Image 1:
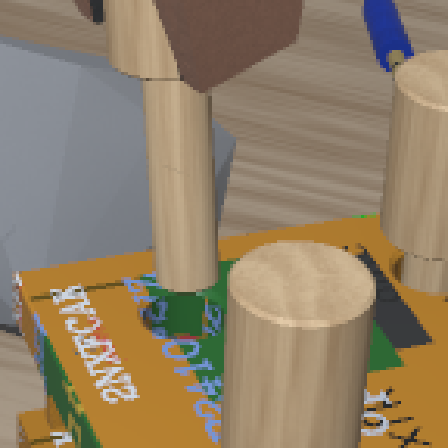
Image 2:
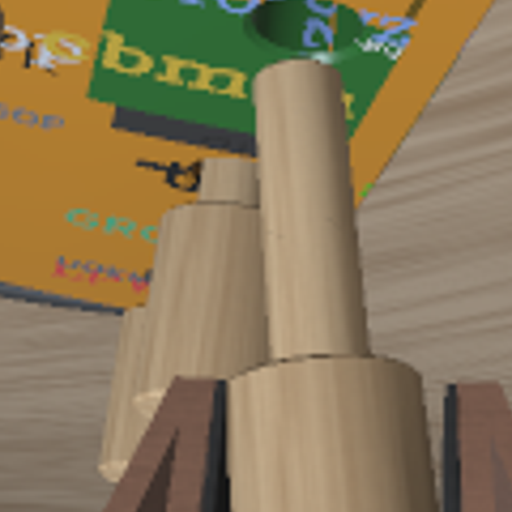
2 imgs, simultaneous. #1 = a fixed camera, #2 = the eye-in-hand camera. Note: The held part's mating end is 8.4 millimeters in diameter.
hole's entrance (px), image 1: (184, 312)
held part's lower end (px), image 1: (187, 280)
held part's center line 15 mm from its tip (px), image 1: (181, 176)
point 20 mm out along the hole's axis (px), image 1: (189, 184)
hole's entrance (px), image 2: (307, 31)
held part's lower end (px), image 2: (297, 77)
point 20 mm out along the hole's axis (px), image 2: (289, 214)
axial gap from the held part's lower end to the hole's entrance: 5.4 mm
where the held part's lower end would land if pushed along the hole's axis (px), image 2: (302, 30)
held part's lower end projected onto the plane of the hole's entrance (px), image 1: (186, 314)
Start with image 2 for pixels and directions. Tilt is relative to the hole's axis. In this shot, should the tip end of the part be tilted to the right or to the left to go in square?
It should be tilted to the right.
